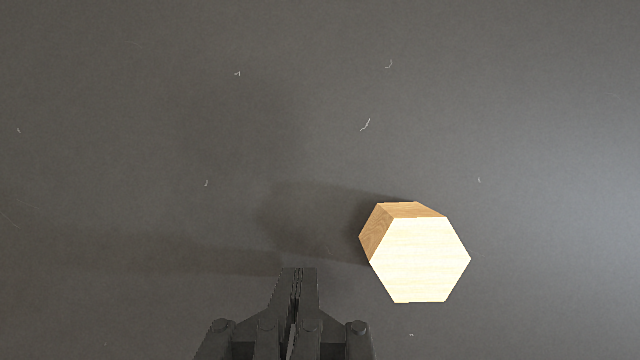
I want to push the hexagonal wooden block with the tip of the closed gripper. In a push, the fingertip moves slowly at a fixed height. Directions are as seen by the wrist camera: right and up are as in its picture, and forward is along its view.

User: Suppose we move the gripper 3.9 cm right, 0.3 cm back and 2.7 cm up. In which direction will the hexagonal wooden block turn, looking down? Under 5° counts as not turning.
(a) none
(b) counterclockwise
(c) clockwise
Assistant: c

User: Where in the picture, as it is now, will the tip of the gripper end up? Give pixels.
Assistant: [386, 221]

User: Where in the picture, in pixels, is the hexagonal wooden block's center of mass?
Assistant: [407, 246]

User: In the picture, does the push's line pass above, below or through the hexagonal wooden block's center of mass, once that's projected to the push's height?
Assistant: Above it
